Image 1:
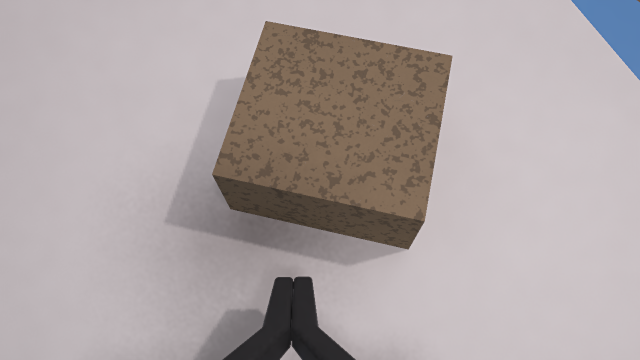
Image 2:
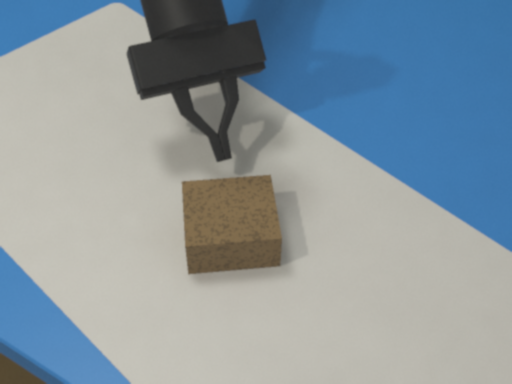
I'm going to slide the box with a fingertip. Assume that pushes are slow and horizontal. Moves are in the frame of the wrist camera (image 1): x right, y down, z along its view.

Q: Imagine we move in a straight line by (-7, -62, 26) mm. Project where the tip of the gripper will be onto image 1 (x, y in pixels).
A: (277, 108)

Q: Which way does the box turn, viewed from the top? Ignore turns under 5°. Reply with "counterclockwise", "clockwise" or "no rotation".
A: clockwise

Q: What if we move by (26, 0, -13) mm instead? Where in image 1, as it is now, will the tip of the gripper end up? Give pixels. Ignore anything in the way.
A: (377, 297)
